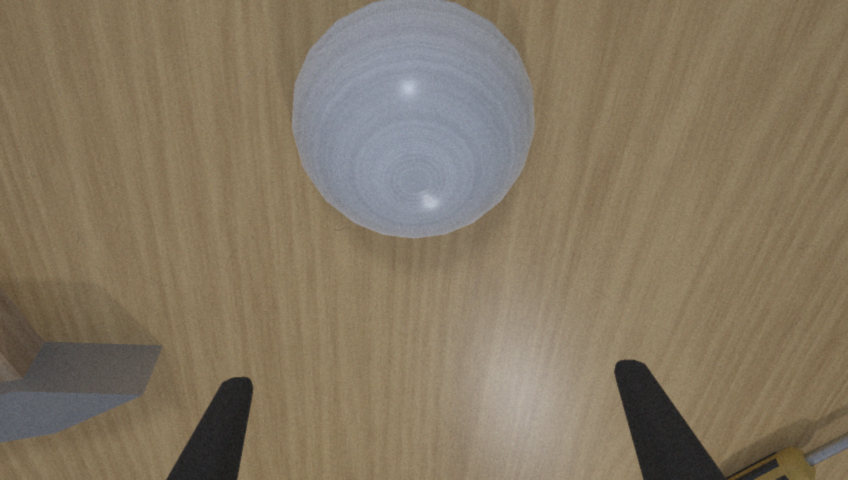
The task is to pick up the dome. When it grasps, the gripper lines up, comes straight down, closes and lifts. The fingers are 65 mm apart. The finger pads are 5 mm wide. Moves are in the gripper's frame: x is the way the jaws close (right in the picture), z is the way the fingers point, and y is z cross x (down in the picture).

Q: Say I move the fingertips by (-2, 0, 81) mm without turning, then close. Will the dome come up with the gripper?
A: No
